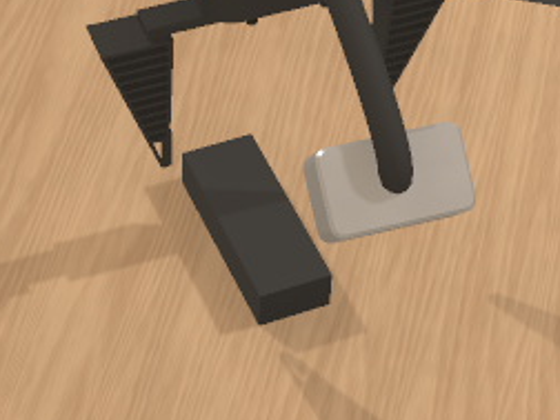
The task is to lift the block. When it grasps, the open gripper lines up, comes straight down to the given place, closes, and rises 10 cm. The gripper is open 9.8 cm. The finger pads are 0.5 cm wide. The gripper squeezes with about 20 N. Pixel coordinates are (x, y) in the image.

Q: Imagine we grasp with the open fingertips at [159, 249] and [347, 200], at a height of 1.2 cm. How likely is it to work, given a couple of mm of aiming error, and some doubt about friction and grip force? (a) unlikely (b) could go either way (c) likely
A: c
